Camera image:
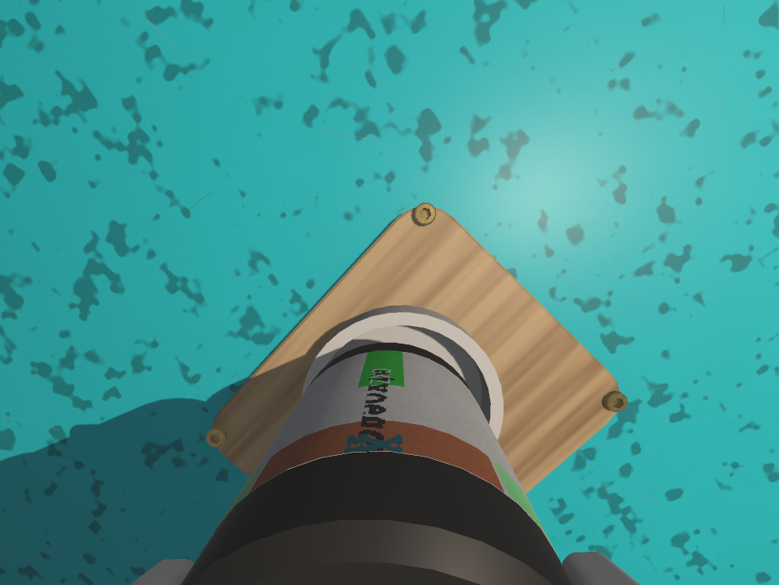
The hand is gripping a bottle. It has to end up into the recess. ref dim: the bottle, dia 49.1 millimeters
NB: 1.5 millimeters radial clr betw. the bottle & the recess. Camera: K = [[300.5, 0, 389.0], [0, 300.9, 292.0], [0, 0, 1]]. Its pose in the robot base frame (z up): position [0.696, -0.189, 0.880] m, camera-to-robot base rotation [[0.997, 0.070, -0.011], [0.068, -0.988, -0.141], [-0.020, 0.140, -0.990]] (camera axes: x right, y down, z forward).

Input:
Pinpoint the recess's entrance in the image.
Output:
(401, 411)
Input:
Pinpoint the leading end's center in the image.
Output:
(389, 425)
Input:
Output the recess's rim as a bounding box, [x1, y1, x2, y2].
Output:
[313, 325, 490, 490]
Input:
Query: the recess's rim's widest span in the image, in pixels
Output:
177 px
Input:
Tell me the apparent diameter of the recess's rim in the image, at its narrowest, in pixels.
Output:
165 px
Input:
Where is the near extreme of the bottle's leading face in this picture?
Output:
(388, 347)
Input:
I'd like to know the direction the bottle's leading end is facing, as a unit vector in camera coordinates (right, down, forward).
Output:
[0.03, -0.14, 0.99]
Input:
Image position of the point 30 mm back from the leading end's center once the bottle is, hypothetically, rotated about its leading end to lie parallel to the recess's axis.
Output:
(385, 523)
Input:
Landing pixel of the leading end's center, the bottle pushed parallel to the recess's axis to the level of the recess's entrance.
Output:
(389, 414)
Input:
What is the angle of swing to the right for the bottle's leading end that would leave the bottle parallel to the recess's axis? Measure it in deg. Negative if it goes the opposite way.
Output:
0
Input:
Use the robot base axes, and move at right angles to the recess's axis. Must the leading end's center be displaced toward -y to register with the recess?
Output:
no
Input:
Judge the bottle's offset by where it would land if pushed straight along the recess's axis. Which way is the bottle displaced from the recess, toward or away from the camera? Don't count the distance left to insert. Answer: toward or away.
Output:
away
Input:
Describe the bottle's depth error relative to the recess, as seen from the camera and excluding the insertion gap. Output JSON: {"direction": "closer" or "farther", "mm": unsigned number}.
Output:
{"direction": "farther", "mm": 1}
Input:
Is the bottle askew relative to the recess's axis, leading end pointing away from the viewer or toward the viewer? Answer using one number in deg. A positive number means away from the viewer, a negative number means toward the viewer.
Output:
0
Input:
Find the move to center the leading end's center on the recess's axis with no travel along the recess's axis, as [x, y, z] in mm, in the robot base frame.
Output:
[3.5, 1.3, 0.0]
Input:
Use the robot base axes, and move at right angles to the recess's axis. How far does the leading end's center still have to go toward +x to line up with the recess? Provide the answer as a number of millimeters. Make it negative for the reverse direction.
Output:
4
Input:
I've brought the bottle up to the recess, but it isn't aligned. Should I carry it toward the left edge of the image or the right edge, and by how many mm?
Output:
The right edge, 4 mm
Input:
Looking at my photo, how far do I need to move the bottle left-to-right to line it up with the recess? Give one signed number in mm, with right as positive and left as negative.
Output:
+4 mm
